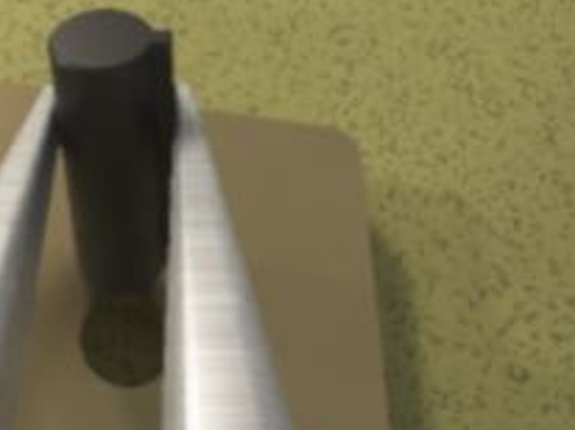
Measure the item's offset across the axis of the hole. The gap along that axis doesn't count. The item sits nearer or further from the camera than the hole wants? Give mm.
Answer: Further, 11.9 mm.
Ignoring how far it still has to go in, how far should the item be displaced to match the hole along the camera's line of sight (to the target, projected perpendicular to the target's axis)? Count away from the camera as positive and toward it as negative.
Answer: -11.9 mm
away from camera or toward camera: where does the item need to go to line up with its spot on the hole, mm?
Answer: toward camera, 11.9 mm
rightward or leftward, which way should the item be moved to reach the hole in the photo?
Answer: rightward
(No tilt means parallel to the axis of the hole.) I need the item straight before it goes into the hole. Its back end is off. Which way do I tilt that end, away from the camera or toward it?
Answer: Toward the camera.
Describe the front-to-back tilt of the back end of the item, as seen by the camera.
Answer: Leaning away from the camera
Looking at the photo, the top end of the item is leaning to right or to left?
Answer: left
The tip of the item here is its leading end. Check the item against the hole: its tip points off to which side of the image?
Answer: Right
